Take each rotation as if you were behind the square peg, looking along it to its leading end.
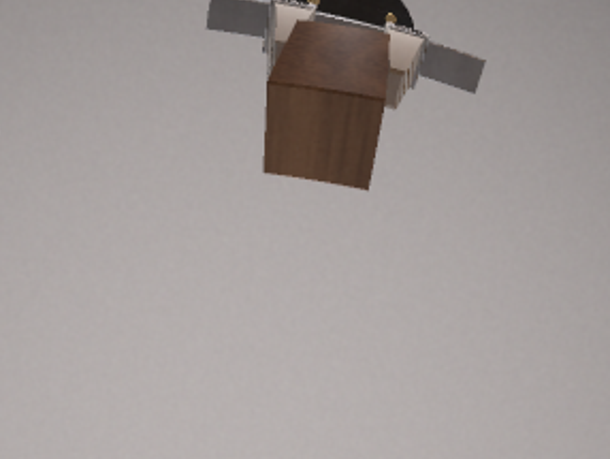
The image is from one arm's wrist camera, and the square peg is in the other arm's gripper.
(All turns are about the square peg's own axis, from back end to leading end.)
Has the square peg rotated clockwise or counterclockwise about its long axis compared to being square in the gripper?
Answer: Clockwise

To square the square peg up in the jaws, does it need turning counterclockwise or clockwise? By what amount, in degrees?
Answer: 5° counterclockwise
